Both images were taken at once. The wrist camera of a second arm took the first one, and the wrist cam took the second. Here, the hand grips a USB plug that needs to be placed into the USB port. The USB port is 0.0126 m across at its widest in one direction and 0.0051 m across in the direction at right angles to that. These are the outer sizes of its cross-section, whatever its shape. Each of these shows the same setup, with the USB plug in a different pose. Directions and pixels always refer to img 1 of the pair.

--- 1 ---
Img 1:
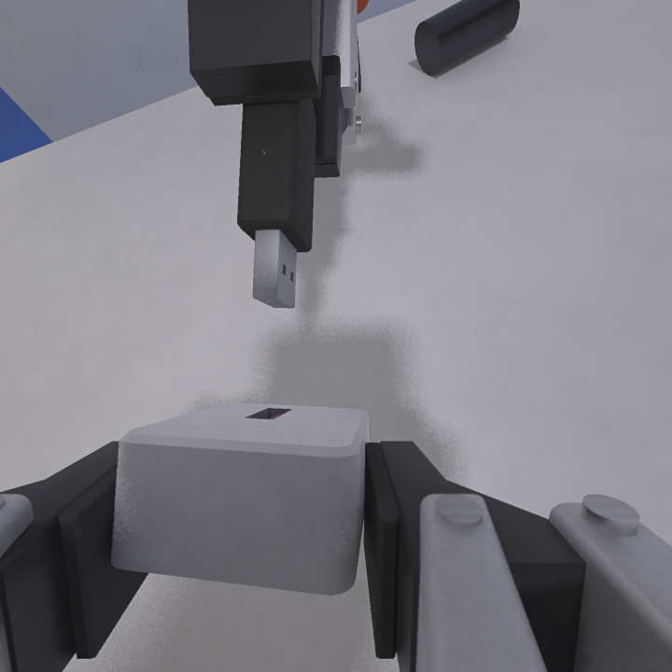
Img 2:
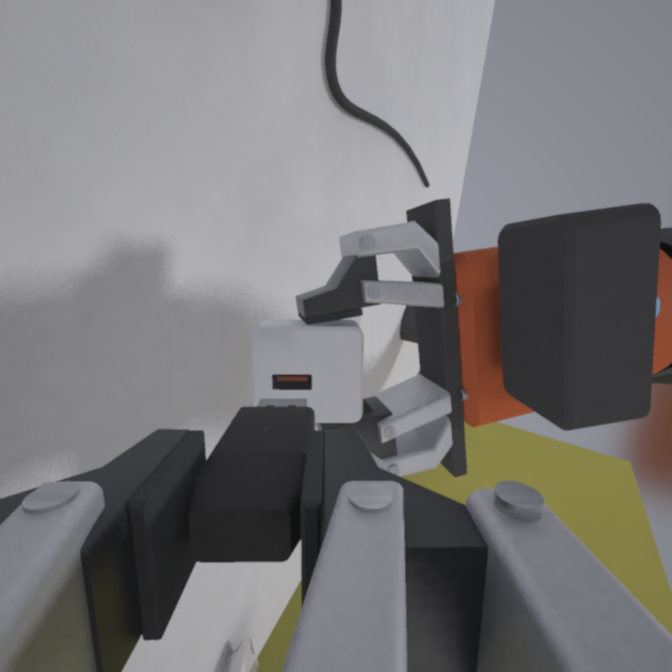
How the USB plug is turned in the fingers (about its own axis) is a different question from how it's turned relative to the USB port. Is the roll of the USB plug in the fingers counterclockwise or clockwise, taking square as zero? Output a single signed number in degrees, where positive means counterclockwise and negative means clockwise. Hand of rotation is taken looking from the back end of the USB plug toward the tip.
0.0
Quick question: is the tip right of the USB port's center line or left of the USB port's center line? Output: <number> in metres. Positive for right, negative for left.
0.0000
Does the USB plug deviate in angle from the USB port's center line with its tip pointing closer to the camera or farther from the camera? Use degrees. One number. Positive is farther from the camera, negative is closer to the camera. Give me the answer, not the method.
0.0
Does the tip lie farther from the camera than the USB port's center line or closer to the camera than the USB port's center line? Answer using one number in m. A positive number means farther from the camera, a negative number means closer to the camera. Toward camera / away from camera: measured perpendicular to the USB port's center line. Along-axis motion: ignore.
0.0000
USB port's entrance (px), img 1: [270, 413]
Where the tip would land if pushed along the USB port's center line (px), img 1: [270, 413]
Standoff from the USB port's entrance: 0.0200 m

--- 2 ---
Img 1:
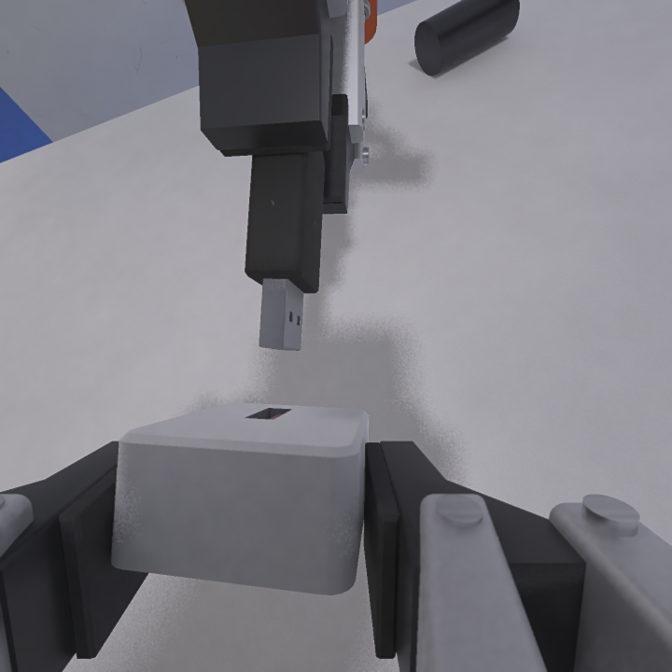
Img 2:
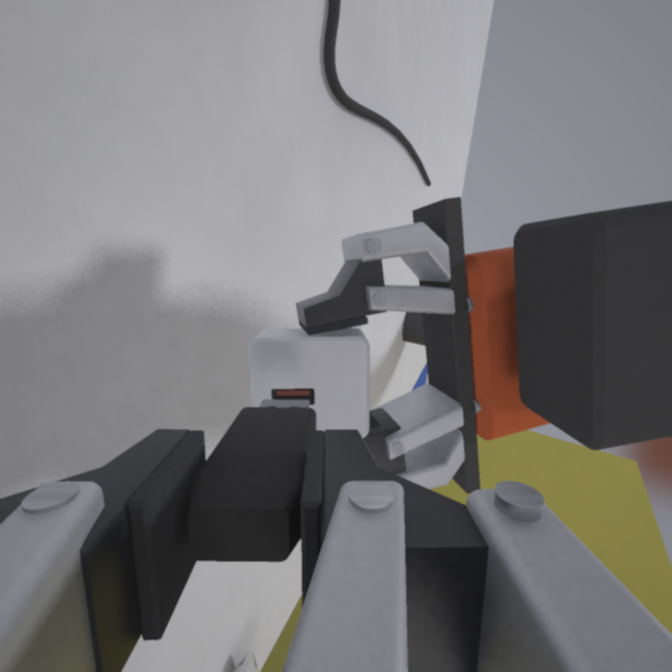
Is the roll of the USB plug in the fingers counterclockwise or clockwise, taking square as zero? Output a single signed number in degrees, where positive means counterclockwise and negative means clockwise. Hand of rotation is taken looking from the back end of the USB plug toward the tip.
0.0
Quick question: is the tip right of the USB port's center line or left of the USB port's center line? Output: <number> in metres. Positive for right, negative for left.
0.0015
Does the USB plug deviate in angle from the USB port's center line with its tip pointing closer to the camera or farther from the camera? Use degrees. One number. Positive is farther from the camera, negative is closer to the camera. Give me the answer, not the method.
-0.7
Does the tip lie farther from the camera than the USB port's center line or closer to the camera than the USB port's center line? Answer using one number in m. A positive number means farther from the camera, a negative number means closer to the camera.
0.0001
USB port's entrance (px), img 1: [270, 413]
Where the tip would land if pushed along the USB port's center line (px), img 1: [278, 413]
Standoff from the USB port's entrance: 0.0117 m

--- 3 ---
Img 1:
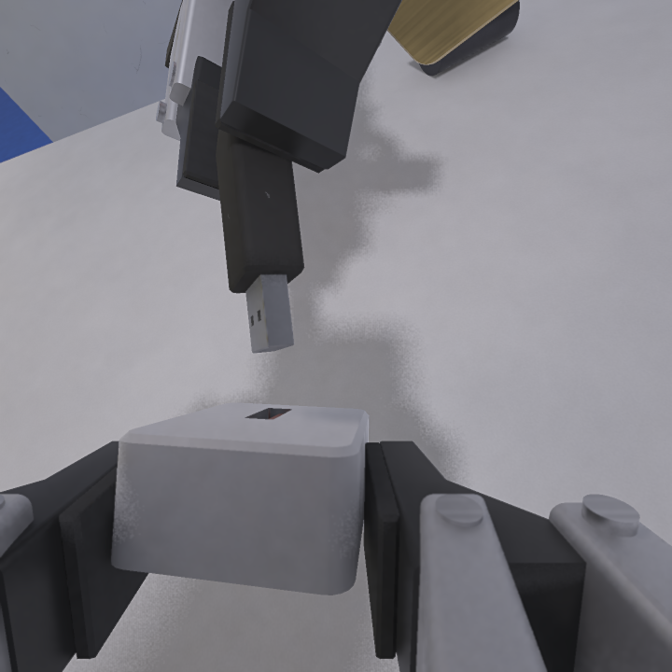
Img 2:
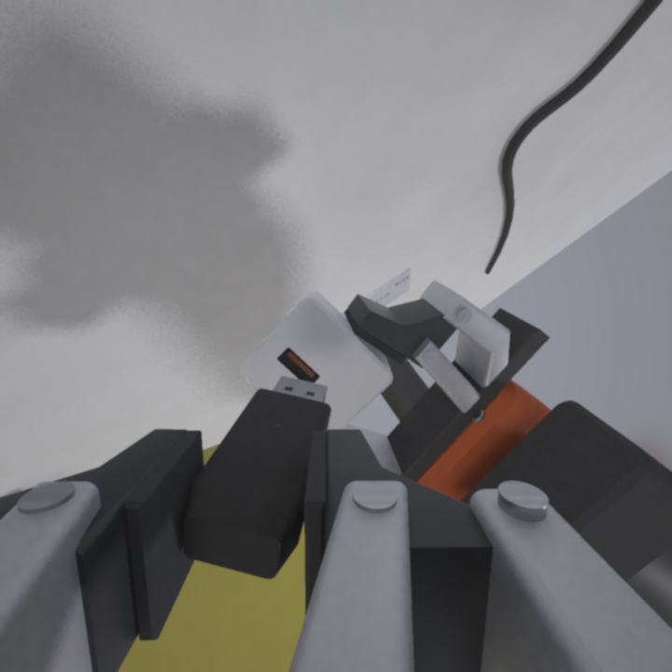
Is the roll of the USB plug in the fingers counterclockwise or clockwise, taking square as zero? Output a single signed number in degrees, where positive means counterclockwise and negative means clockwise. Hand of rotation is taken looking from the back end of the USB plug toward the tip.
-9.8
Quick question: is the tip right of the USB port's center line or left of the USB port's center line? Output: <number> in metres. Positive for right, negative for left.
-0.0002
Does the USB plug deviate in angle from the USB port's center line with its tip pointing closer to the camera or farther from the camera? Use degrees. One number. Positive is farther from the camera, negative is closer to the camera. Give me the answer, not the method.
-2.4
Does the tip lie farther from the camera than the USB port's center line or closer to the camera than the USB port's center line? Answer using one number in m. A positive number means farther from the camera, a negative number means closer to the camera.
-0.0031
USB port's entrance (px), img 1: [270, 413]
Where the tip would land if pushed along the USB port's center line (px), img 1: [269, 415]
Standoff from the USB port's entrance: 0.0115 m

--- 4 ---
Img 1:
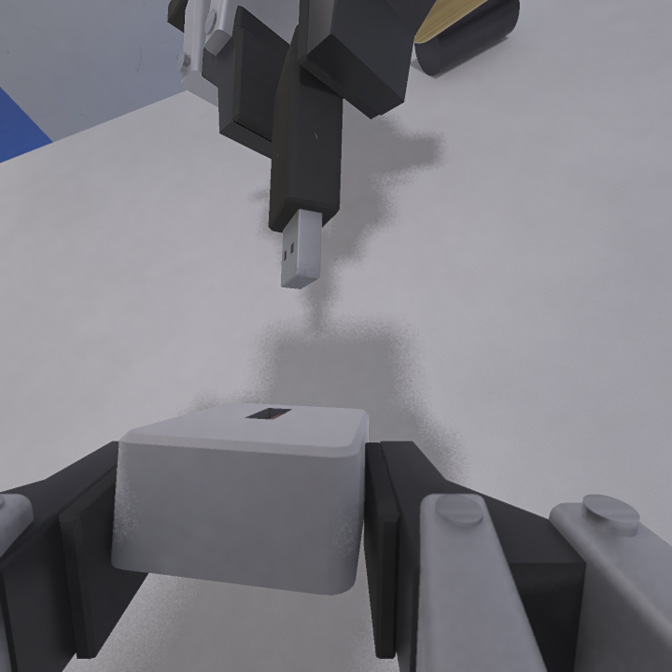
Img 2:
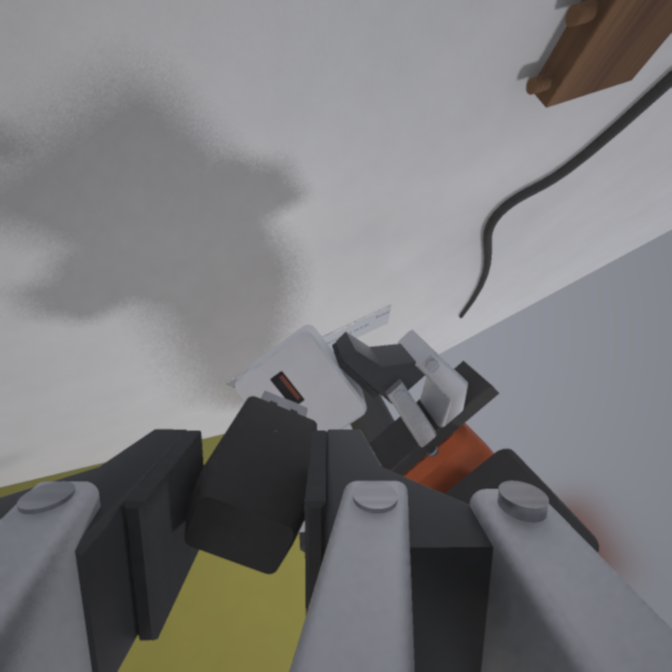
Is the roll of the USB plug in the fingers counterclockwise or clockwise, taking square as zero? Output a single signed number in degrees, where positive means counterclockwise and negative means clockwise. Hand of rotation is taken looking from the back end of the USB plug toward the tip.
-23.4
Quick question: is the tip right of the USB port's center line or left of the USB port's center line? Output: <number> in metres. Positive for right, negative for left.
0.0043
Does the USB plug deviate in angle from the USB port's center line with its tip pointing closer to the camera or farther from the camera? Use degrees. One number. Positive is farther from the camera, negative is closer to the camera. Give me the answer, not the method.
0.0
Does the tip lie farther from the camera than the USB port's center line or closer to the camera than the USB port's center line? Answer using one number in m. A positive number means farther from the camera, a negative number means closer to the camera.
0.0009
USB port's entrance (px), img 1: [270, 413]
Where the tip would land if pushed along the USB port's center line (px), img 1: [294, 412]
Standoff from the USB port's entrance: 0.0243 m
